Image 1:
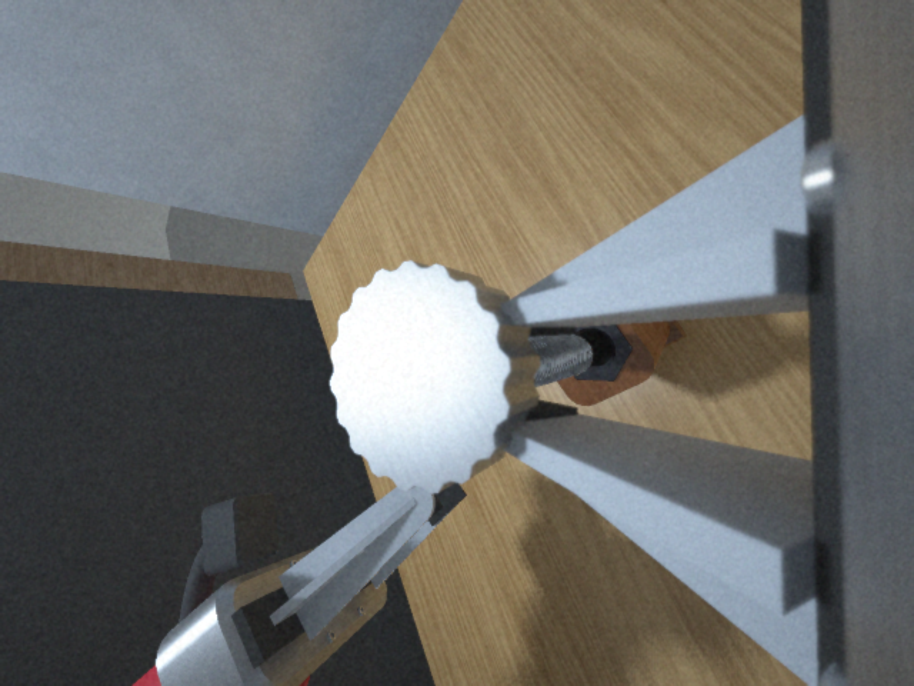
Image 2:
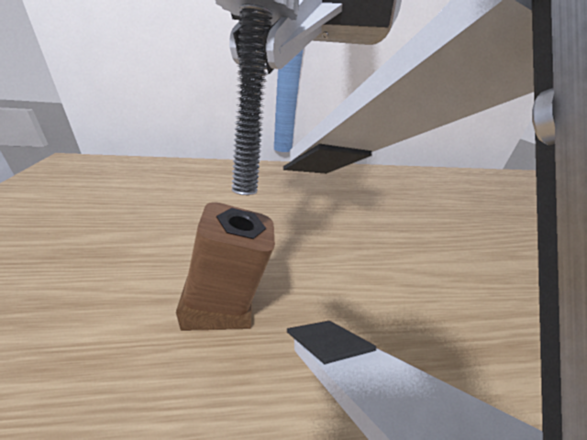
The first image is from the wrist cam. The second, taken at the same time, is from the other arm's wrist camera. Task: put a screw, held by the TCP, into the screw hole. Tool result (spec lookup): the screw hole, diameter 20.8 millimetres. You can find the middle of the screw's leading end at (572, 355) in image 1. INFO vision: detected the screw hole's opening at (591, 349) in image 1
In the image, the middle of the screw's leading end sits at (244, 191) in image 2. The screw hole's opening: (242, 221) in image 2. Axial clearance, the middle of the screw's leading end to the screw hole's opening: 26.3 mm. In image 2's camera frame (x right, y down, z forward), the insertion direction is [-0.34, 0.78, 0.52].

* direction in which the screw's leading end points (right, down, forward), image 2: [-0.14, 0.89, 0.43]
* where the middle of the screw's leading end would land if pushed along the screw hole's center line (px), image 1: (587, 341)
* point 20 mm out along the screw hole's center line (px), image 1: (580, 360)
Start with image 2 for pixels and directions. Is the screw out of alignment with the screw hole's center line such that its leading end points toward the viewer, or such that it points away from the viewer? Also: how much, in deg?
toward, 8°
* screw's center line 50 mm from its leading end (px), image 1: (535, 360)
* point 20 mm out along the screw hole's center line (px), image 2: (248, 200)
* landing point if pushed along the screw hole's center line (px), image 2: (236, 219)
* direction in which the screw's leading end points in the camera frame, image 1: [0.54, -0.01, 0.84]
